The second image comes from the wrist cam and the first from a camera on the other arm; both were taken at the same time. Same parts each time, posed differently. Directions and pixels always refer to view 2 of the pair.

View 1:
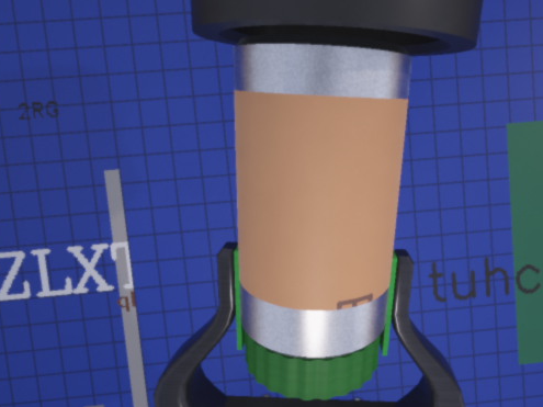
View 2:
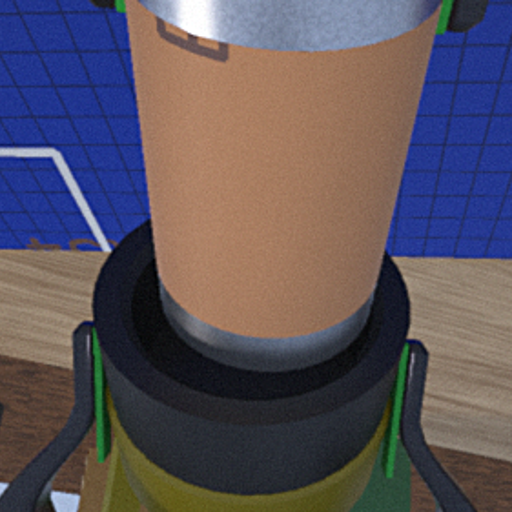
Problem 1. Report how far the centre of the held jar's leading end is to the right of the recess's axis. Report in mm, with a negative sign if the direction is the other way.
2.7
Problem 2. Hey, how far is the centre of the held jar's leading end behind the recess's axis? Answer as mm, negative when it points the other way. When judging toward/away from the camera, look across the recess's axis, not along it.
-1.2
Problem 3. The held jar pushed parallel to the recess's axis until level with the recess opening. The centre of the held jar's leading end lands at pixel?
(266, 299)

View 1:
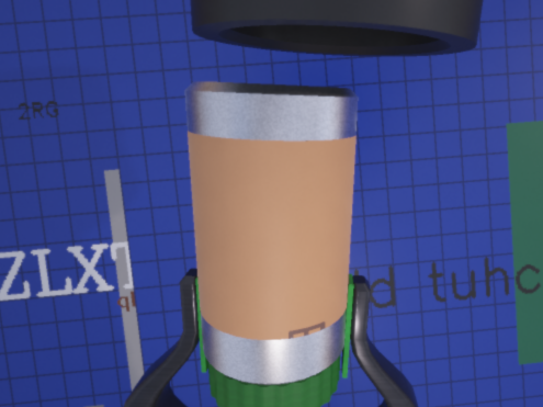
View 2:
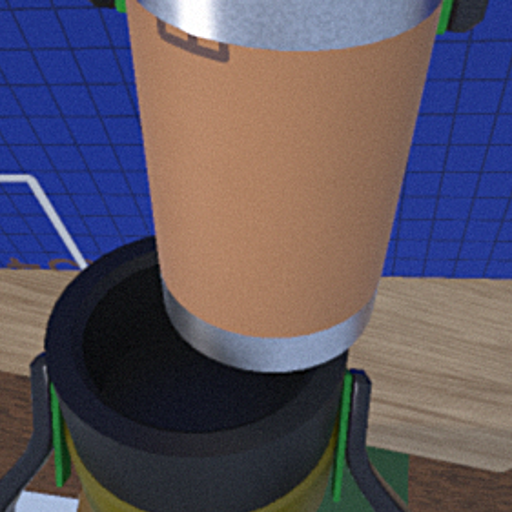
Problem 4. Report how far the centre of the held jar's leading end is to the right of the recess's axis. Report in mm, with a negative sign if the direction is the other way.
14.7
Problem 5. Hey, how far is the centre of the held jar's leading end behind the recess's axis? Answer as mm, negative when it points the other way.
-0.6
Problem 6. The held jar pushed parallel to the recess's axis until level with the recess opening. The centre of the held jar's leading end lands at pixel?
(267, 332)

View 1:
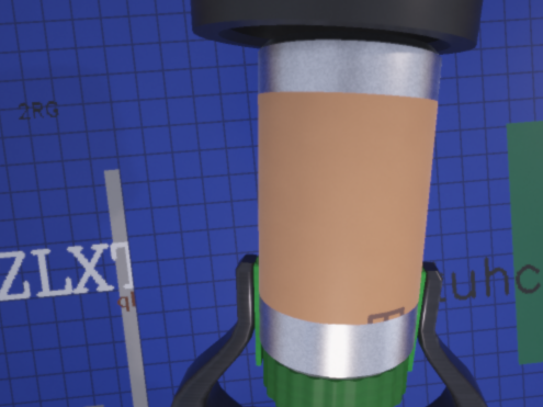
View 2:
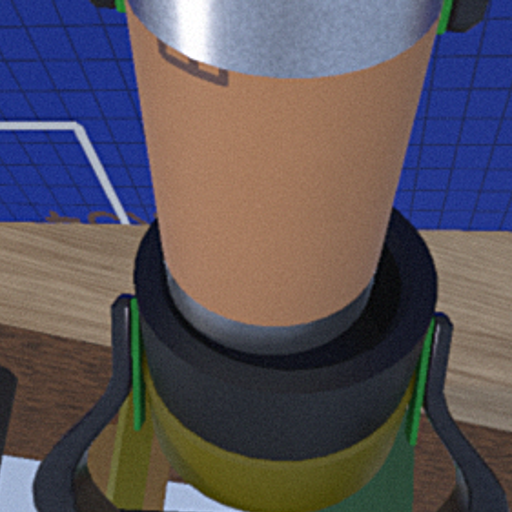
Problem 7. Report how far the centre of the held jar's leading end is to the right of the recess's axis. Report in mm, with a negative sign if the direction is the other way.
-3.5
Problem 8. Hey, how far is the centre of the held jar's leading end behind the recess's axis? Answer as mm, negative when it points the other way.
-4.0
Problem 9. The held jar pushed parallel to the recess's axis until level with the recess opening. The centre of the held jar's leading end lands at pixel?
(269, 281)
